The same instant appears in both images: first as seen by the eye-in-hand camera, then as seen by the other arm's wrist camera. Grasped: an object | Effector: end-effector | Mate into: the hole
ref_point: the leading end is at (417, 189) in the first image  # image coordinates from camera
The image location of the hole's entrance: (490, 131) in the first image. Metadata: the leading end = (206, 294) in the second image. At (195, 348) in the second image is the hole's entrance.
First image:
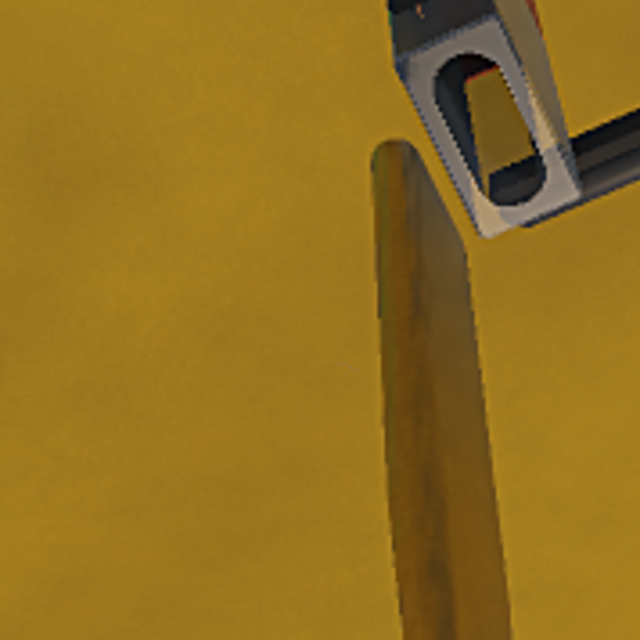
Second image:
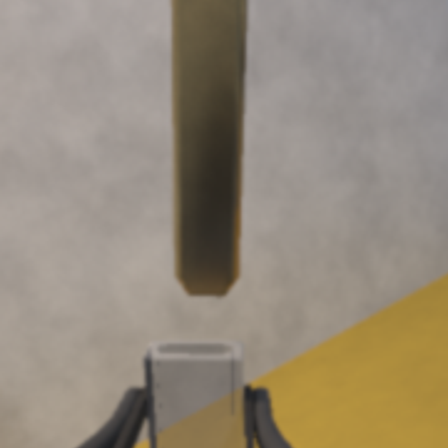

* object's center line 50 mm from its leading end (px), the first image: (442, 476)
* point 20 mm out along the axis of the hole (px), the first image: (508, 228)
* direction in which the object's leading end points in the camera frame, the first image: [-0.05, -0.53, 0.85]
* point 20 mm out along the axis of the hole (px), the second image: (191, 251)
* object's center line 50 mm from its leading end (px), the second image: (209, 24)
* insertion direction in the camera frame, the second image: [0.00, 0.93, 0.38]
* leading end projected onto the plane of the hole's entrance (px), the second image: (207, 338)
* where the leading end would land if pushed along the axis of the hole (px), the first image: (411, 143)
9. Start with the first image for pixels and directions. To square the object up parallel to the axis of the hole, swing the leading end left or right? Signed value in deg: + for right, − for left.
-1
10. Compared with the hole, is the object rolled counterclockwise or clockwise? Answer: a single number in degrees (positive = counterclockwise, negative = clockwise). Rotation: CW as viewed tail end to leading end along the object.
0
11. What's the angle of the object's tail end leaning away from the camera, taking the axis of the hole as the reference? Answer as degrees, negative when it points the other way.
-2
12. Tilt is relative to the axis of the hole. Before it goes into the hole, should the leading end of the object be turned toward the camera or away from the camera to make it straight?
toward
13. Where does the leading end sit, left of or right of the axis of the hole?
left
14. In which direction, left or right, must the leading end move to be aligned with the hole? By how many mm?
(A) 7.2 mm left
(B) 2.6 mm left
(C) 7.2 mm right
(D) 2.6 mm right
C
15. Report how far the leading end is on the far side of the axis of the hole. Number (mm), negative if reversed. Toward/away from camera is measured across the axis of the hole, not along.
0.0
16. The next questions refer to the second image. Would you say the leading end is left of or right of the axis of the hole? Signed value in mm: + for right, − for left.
2.7
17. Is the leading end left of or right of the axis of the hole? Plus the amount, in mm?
right, 2.7 mm
